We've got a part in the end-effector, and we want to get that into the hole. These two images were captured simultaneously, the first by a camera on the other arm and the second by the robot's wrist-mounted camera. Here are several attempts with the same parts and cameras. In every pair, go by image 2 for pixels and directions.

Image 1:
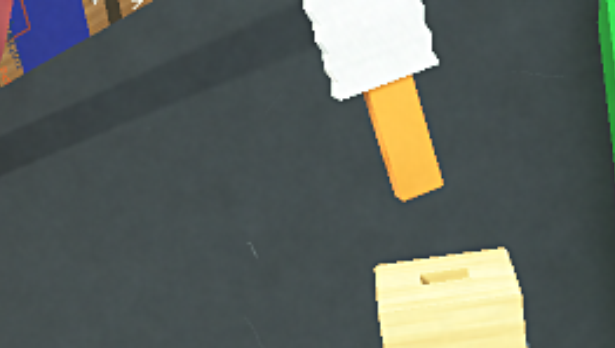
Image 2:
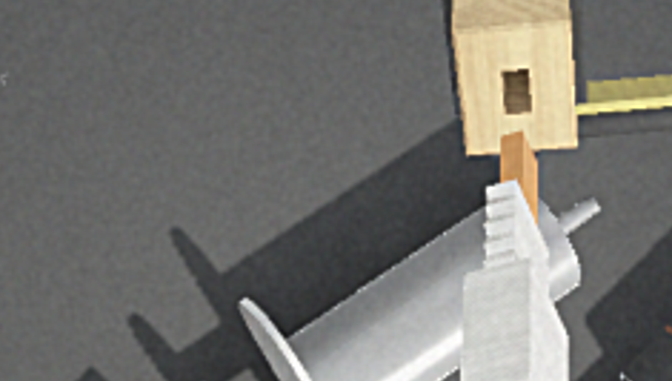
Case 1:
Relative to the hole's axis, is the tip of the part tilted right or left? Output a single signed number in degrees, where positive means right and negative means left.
2
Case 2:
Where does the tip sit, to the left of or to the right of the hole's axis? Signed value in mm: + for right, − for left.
0.1
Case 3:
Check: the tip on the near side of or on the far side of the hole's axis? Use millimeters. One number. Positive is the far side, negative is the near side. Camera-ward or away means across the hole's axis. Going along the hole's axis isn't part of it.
1.3
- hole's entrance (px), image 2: (516, 92)

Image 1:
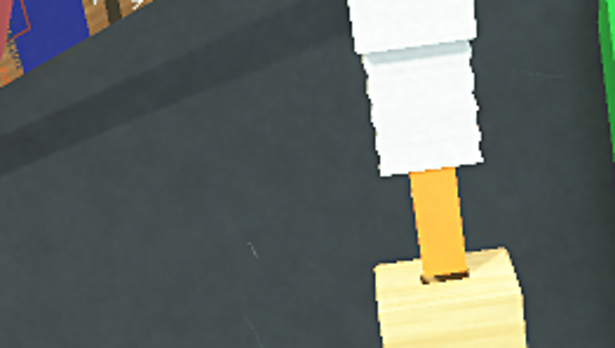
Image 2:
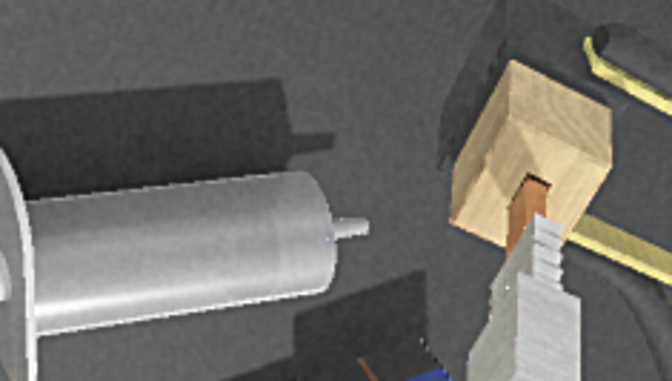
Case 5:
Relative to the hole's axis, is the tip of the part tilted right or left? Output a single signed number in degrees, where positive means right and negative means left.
0
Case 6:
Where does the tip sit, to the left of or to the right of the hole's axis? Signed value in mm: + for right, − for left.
-0.2
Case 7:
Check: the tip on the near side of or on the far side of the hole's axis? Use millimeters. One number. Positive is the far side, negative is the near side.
-0.2
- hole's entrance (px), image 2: (529, 196)

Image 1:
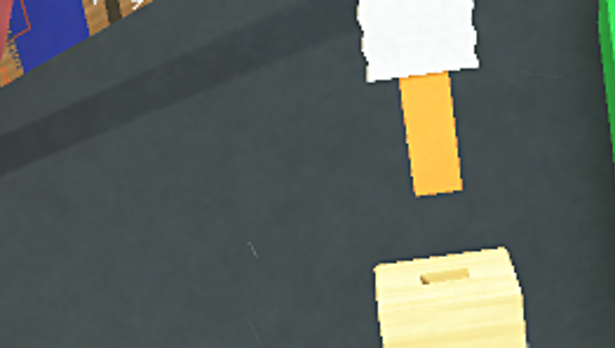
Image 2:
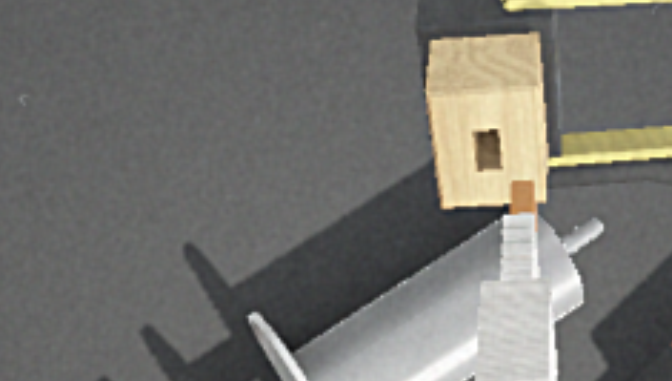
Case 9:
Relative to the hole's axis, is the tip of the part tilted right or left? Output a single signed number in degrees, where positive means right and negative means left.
0
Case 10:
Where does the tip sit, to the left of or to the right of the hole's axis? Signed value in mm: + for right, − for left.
3.9
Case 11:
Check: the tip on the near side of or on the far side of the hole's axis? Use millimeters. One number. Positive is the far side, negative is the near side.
-0.8
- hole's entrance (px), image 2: (487, 150)

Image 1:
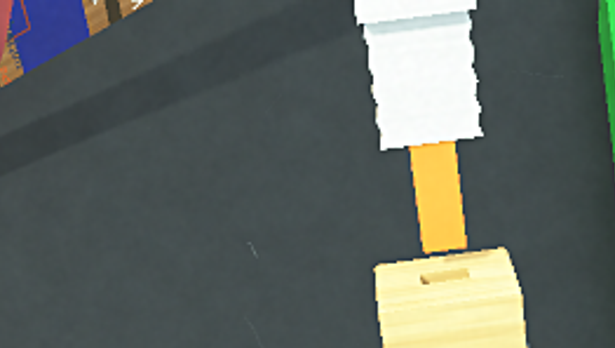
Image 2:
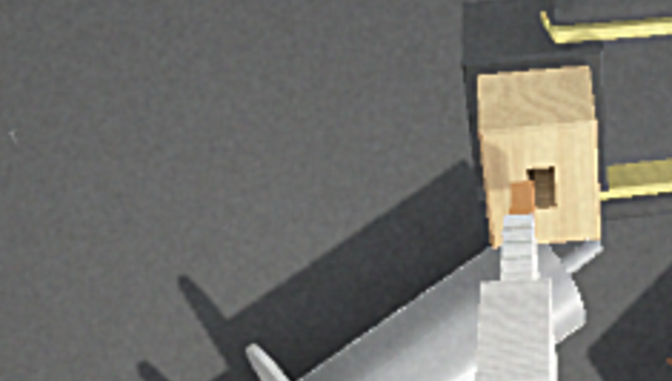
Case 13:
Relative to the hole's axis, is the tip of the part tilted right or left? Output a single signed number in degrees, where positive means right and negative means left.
3
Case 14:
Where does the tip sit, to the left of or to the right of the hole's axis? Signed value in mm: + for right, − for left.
-1.8
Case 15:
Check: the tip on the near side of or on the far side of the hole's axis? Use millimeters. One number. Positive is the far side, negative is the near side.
-0.4
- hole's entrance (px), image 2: (541, 188)
